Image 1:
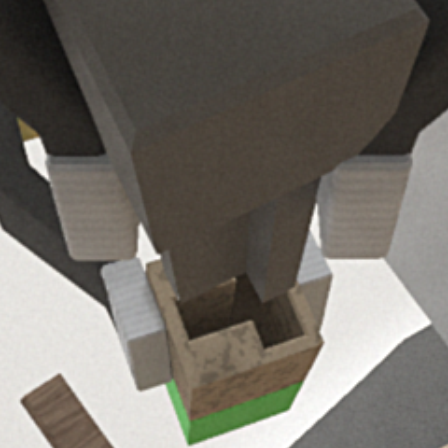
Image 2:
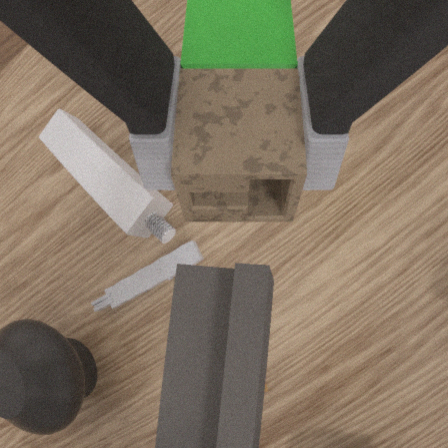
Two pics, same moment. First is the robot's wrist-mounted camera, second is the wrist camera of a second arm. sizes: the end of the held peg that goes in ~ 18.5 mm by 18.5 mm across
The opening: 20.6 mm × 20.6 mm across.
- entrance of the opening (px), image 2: [238, 201]
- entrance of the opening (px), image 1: [233, 302]

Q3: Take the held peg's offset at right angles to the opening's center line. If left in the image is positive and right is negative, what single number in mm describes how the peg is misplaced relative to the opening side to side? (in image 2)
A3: +3 mm

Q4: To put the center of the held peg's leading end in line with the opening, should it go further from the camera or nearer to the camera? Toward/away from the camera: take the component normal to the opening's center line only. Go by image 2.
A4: further

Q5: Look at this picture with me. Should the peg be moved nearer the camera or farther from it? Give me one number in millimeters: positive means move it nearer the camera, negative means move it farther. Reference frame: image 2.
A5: -2 mm
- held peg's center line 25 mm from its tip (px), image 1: [219, 212]
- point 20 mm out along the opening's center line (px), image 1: [241, 259]
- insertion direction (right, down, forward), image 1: [-0.09, 0.50, 0.86]

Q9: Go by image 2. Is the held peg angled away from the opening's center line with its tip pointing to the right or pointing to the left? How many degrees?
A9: right, 5°

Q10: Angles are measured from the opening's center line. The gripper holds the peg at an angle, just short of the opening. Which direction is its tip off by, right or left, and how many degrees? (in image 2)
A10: Right, 5 degrees

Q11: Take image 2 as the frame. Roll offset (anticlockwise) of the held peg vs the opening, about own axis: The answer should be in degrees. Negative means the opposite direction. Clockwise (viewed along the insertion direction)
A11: +7

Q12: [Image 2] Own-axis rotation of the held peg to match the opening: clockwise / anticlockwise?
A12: clockwise
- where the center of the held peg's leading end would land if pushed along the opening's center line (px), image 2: [226, 197]
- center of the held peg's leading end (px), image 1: [221, 264]
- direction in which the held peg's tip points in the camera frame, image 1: [-0.03, 0.40, 0.91]
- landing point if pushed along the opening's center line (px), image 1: [216, 298]
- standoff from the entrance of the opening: 16 mm

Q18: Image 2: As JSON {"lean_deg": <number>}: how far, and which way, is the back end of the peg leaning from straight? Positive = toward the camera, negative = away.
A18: {"lean_deg": -5}

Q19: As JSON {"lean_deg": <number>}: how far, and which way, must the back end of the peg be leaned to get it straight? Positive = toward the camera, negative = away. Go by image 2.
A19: {"lean_deg": 5}
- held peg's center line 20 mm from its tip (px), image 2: [215, 369]
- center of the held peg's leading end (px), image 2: [225, 270]
